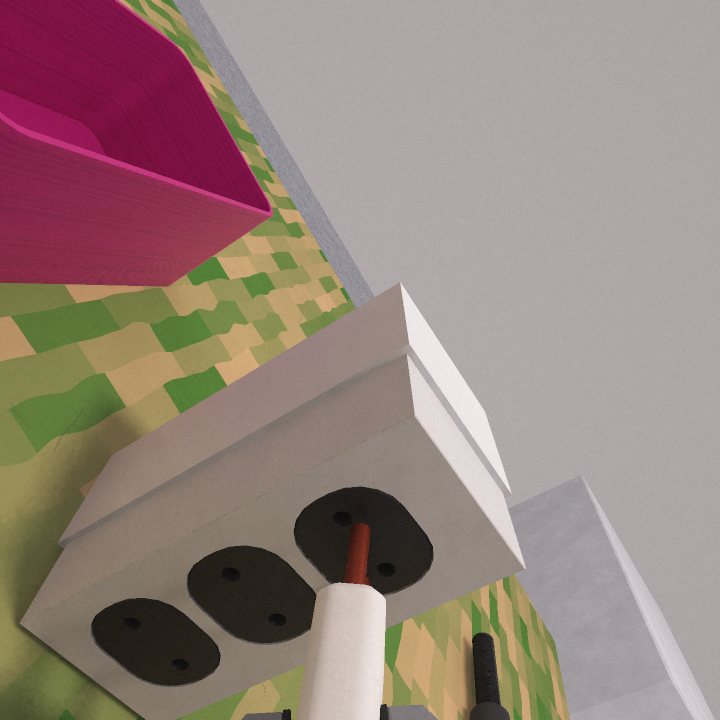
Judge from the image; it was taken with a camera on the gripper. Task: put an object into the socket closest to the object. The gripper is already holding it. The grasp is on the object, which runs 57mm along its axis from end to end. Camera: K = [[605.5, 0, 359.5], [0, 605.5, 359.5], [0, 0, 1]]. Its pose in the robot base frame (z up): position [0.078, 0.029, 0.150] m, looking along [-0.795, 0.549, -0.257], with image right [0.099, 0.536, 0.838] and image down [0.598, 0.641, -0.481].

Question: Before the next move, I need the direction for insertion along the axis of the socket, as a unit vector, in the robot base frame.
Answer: [-0.98, 0.20, 0.00]
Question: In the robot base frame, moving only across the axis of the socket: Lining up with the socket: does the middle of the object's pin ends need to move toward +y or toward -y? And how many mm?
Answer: -y, 1 mm
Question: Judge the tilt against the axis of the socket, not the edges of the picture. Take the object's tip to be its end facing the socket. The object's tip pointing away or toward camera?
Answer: toward
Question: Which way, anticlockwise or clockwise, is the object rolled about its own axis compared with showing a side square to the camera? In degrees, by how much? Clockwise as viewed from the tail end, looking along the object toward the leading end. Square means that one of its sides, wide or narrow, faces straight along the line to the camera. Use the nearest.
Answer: anticlockwise, 4°
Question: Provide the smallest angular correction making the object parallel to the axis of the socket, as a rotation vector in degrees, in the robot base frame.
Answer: [-2, -8, -4]
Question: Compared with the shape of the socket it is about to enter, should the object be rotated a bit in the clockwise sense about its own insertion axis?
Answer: No
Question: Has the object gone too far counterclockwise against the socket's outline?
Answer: No
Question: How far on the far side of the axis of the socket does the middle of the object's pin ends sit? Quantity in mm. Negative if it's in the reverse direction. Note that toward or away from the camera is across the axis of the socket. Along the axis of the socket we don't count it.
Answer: 1
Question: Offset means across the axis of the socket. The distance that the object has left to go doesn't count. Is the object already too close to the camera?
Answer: No
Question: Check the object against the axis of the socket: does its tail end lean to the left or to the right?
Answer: left
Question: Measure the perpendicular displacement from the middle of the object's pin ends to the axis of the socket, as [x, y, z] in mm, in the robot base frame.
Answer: [-0.1, -0.7, 1.3]
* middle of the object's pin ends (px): (361, 554)
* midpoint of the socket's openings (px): (364, 545)
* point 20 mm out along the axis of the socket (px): (364, 615)
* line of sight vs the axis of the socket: 44°
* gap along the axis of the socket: 2 mm
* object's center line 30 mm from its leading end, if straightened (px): (360, 671)
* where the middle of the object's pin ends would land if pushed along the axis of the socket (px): (361, 549)
